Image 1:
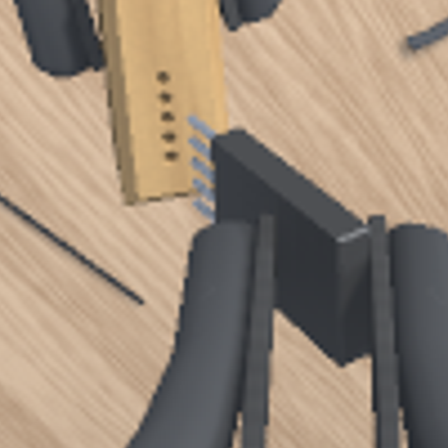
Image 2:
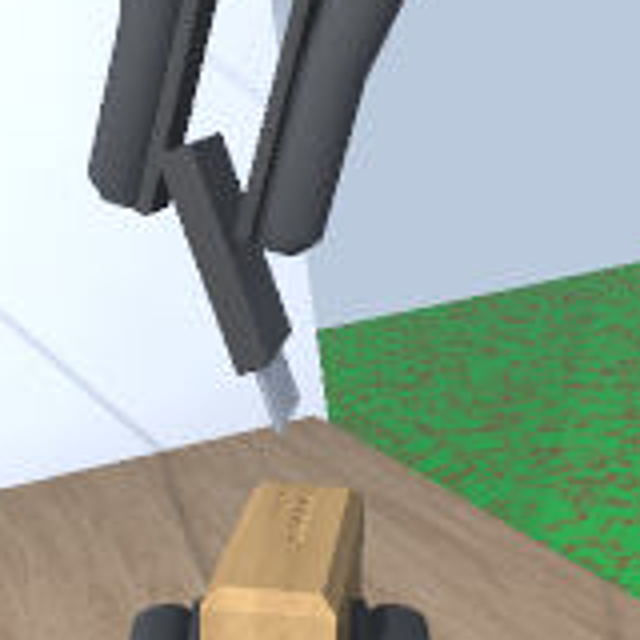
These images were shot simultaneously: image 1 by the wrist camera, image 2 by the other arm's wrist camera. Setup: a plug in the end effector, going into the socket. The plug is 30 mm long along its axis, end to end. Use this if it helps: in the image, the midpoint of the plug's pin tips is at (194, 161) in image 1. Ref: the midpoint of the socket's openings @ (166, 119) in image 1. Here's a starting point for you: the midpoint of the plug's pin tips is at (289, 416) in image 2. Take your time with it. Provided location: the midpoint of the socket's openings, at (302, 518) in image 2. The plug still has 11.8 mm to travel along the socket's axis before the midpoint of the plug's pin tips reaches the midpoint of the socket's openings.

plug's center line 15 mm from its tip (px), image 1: (268, 224)
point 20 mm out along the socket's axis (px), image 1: (192, 212)
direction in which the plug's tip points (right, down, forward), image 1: [-0.55, -0.27, 0.79]
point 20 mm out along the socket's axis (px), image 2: (306, 338)
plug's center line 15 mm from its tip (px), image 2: (240, 281)
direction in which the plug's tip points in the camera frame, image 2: [0.33, 0.92, 0.20]
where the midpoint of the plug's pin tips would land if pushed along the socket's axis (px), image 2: (287, 520)
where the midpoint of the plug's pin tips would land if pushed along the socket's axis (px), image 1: (178, 109)

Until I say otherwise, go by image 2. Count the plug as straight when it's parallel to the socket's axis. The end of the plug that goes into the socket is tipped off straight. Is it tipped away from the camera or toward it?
toward

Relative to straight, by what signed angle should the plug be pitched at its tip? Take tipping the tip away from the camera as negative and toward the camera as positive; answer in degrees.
-3°

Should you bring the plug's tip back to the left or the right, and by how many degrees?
The left, 20°

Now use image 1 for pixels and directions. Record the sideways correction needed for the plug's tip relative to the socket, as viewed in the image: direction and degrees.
Right, 20°
